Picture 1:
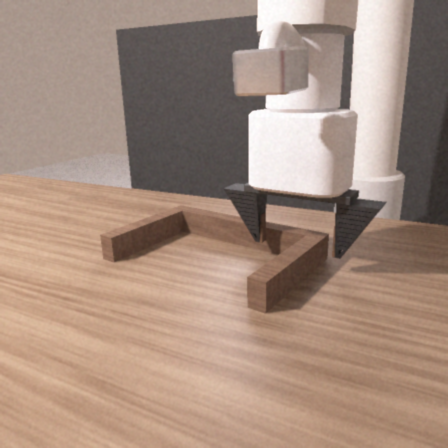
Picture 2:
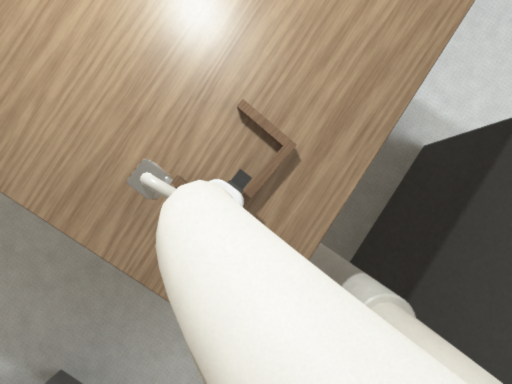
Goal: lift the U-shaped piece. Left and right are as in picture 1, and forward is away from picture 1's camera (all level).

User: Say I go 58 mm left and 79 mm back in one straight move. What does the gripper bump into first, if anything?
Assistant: Nothing
